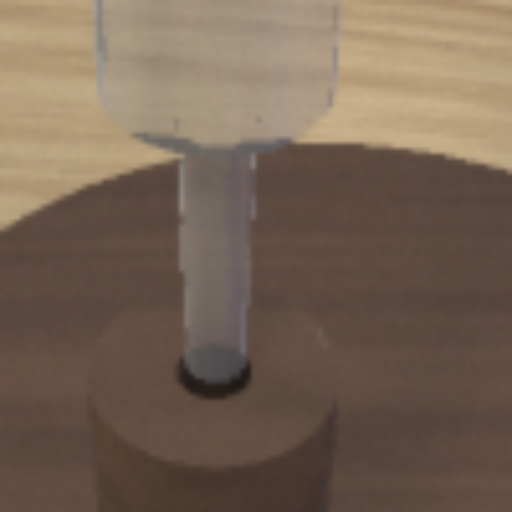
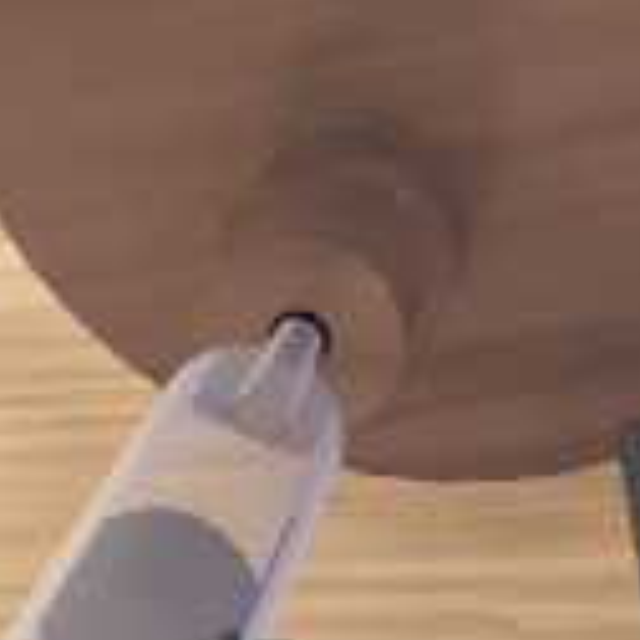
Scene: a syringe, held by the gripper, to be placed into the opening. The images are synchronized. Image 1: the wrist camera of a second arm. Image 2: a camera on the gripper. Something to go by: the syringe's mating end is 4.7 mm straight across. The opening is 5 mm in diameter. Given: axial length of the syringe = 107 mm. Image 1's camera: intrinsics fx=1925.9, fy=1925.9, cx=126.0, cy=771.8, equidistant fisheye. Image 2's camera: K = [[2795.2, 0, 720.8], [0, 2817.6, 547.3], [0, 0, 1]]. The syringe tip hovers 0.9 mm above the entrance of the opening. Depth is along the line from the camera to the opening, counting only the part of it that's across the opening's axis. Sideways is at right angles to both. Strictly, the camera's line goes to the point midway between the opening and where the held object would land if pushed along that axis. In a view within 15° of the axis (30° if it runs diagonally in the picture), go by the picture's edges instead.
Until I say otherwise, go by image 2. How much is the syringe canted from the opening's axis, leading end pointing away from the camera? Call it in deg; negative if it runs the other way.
0
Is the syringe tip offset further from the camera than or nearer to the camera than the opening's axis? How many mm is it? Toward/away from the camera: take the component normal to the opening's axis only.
0.1 mm nearer
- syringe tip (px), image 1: x=215, y=361
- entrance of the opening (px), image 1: x=213, y=371
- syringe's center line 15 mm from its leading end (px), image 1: x=216, y=193
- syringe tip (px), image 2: x=298, y=341
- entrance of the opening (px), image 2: x=299, y=339
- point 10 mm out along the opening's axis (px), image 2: x=279, y=376
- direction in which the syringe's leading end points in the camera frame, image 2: [0.01, -0.35, 0.94]
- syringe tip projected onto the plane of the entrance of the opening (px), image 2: x=300, y=338
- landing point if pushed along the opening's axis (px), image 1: x=215, y=370
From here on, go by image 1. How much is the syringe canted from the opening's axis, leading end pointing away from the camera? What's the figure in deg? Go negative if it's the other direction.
0
